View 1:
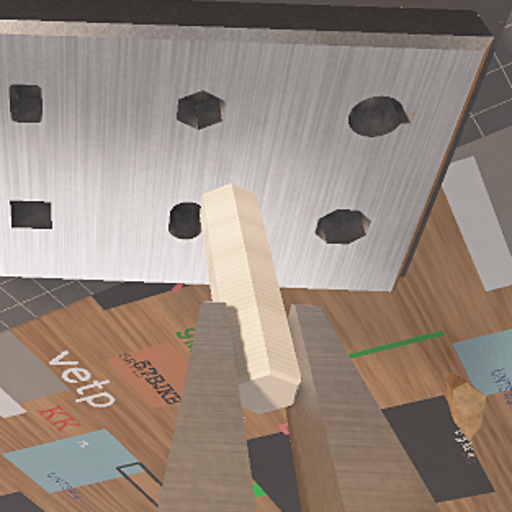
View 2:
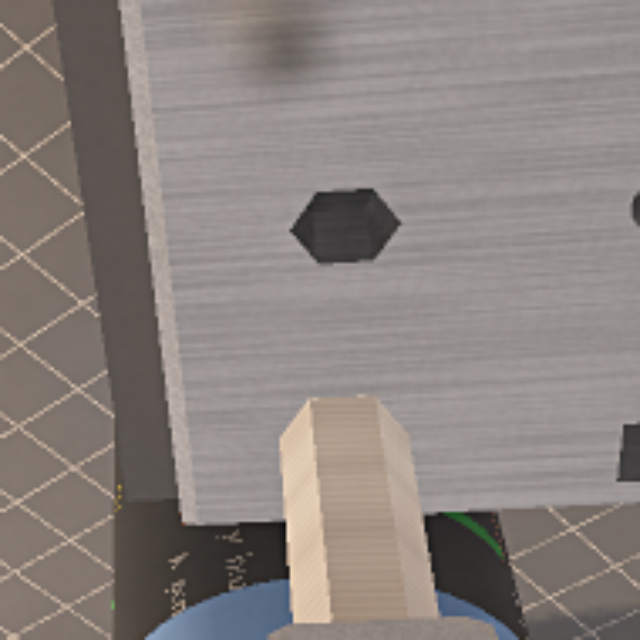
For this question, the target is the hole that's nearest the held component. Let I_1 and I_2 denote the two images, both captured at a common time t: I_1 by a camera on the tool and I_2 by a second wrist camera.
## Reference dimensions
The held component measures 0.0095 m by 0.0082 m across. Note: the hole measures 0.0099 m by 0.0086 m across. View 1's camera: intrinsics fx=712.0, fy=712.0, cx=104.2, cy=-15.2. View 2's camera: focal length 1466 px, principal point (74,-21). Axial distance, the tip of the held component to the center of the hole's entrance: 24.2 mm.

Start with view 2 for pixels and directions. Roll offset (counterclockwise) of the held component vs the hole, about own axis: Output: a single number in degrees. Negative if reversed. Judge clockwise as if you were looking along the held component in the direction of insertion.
0

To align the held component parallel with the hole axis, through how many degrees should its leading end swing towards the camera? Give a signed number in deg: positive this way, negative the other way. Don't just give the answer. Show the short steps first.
Leading end at (342,431)
10 mm back along its center line: (356,543)
If it were straight, that would be at (361,546)
The difference has a component of 3.1 px closer to the camera
At about 9.25 px/mm, that's 3.1 / 9.25 = 0.3 mm
Its rear end leans asin(0.3 / 10) = 2° that way, so its leading end points farther from the camera
Answer: 2

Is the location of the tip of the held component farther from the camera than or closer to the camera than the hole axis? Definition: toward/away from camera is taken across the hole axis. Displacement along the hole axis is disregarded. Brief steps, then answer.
View 2: leading end at (342,431), hole at (345,227)
View 1: leading end at (227,202), hole at (200,110)
Let g be the gap along the axis, d the offset away from view 2's camera, and s the offset to the right in view 2
s ≈ -3.0 mm
In view 2 it looks 14.8 mm out along the axis: 0.68 g + 0.74 d + 0.01 s = 14.8
In view 1 it looks 2.3 mm across the axis (right is positive): -1.0 d - 0.08 s = 2.3
Solving: g = 24.1 mm, d = -2.1 mm
Answer: closer

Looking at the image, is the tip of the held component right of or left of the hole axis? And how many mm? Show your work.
Leading end at (342,431), hole at (345,227)
Gap along the axis ≈ 24.2 mm
Pushed straight in, it lands at (308,214)
Its miss has a component of 34.1 px left
Scale that way ≈ 11.35 px/mm
Offset = 34.1 / 11.35 = 3.0 mm
Answer: left, 3.0 mm

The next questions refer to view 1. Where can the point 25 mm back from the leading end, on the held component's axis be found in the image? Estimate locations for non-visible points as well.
(257,358)

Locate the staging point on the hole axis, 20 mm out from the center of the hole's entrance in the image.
(211,195)

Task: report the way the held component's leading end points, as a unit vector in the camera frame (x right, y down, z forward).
[0.00, -0.51, 0.86]

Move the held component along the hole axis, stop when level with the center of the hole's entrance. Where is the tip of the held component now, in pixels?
(212,97)

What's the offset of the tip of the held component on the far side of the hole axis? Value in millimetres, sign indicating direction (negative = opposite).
-2.8

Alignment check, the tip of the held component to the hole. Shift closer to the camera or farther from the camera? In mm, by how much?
farther, 2.8 mm

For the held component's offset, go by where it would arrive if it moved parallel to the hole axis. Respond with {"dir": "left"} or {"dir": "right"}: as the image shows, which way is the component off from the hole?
{"dir": "right"}

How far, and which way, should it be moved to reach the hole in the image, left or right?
2.4 mm left

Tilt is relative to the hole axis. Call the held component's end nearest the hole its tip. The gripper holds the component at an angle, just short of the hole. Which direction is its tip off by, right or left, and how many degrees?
Left, 2 degrees

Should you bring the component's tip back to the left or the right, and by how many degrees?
The right, 2°
